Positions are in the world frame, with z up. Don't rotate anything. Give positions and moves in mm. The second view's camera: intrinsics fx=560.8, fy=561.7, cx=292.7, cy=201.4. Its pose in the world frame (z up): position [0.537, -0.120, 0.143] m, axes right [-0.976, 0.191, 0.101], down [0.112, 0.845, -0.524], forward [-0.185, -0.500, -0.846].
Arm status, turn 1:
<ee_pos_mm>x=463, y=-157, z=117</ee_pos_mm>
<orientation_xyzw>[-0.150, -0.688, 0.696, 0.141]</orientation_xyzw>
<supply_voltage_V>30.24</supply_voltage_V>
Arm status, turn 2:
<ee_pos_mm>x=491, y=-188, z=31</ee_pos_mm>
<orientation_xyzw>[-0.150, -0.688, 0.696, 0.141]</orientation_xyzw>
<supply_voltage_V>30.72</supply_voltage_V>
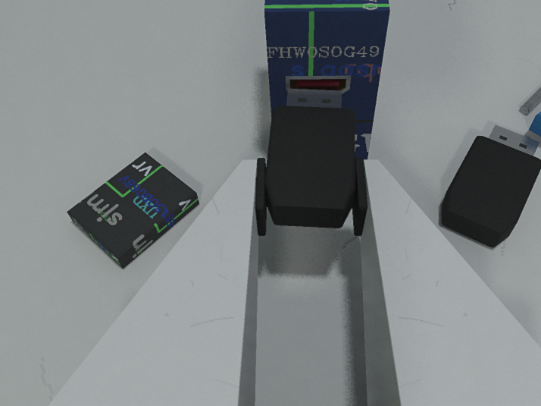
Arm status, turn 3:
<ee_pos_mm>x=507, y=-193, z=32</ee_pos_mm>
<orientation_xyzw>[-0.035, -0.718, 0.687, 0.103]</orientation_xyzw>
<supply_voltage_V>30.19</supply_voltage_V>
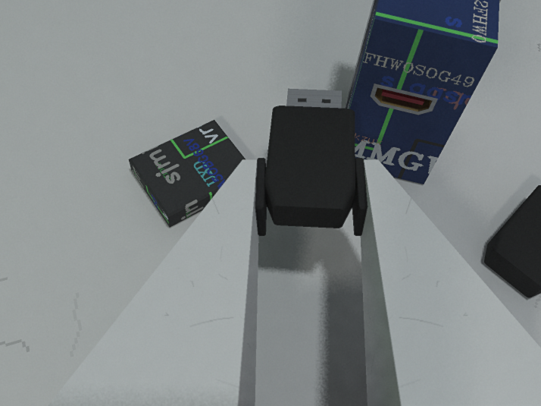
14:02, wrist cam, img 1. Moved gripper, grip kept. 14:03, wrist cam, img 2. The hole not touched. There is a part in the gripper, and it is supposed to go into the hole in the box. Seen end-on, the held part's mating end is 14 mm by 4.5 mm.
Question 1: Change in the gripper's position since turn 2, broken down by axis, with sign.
x=16, y=-5, z=1
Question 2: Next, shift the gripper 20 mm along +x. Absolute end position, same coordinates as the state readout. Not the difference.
x=527, y=-193, z=32
